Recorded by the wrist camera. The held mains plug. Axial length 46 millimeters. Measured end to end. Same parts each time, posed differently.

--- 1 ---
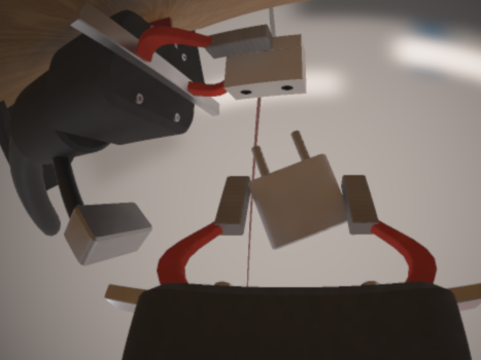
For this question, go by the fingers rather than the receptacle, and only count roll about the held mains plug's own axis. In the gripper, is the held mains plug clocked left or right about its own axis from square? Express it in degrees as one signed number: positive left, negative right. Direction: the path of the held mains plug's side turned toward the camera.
1
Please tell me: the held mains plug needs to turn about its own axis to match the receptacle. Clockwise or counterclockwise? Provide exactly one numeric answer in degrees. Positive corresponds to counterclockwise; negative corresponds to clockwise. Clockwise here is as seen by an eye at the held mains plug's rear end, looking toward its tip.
8
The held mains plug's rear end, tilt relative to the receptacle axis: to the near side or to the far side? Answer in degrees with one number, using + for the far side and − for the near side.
-6
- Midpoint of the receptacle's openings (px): (266, 89)
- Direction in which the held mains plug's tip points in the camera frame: [-0.36, -0.93, 0.07]

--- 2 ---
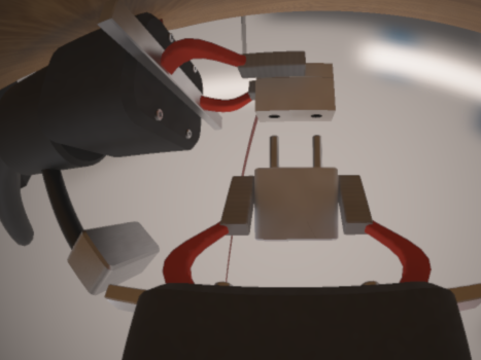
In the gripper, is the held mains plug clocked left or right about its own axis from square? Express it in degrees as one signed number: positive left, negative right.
0
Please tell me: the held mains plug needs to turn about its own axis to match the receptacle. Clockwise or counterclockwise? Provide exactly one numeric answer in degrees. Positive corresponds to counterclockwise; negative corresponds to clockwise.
0
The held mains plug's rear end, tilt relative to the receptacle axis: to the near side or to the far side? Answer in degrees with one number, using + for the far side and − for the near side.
0
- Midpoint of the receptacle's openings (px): (295, 116)
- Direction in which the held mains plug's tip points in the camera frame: [-0.01, -1.00, -0.01]

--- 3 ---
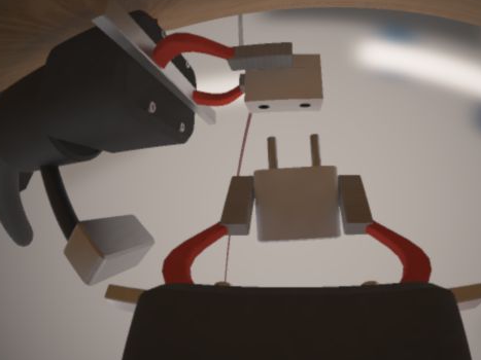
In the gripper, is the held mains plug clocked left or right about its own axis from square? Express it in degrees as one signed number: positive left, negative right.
0
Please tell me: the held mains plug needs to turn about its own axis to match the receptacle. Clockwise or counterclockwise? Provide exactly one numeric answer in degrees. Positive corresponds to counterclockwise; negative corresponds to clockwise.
0
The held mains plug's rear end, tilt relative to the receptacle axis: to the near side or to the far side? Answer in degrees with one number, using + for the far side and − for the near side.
0
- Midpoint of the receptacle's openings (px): (284, 106)
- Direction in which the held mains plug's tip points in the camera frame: [-0.06, -1.00, -0.01]

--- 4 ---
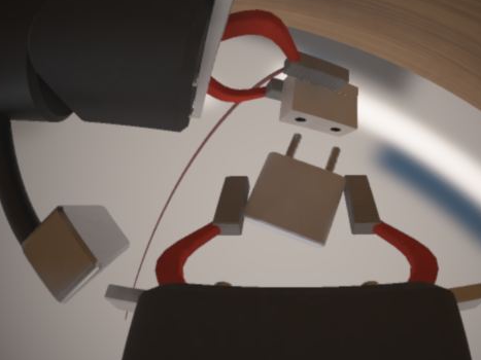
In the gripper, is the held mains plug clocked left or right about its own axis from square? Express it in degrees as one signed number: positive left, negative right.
-3
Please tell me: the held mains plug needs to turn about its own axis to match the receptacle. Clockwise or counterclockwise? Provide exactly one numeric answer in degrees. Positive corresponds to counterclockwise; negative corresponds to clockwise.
-24
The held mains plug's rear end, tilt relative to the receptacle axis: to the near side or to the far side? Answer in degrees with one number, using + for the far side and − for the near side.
-12
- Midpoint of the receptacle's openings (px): (318, 124)
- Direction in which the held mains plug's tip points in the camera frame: [0.35, -0.90, 0.25]

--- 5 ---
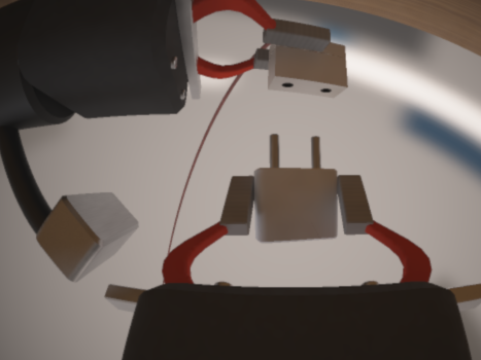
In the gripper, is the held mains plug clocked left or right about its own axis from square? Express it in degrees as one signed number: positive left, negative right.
-17
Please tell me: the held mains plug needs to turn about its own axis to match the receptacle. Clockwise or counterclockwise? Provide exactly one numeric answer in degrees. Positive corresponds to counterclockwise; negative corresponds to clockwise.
0
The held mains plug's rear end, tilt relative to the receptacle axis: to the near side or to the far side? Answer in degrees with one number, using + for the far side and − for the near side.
1
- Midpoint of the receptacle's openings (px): (307, 87)
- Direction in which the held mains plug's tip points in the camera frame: [-0.01, -1.00, -0.05]

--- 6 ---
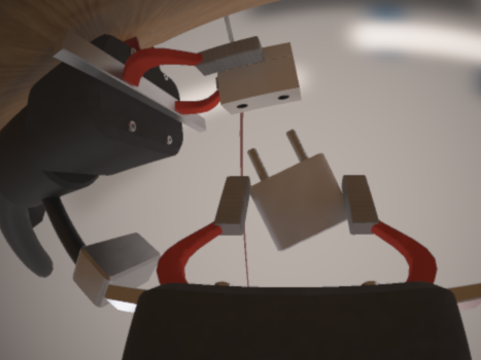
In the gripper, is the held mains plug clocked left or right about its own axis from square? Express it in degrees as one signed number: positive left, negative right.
-1
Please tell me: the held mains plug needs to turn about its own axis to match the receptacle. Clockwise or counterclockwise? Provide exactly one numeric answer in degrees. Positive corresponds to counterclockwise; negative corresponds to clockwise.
4
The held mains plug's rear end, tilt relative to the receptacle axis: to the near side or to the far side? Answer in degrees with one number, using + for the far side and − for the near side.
1
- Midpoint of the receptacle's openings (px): (262, 101)
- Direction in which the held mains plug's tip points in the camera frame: [-0.43, -0.90, -0.05]

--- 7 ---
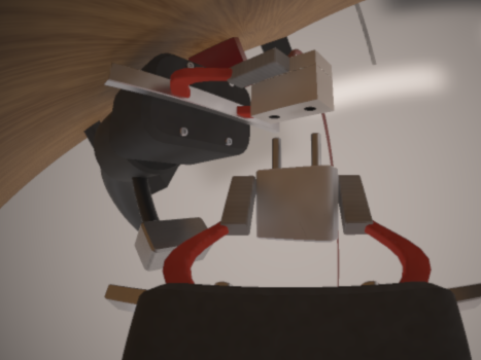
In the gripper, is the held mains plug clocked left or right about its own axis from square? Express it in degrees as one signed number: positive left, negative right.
24
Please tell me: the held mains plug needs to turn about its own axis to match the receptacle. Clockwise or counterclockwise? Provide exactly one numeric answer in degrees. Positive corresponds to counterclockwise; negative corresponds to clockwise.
9
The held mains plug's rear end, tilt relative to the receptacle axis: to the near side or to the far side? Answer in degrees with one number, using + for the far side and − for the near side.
0
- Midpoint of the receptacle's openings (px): (291, 113)
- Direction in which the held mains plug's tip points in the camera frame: [-0.01, -1.00, -0.01]

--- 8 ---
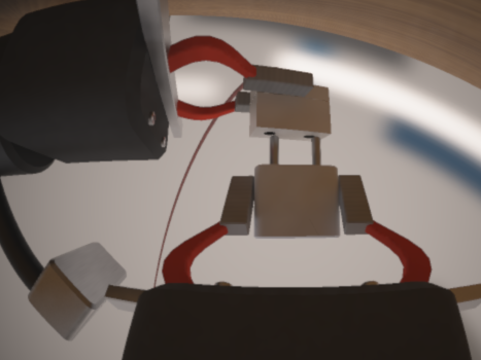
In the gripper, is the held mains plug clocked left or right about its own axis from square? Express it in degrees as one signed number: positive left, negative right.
-6
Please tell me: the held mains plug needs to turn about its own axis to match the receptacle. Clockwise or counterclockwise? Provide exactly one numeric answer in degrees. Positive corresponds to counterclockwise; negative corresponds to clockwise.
-15
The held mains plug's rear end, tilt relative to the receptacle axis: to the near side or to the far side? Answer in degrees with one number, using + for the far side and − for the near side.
-7
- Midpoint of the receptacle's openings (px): (289, 134)
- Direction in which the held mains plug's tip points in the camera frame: [-0.01, -0.99, 0.14]
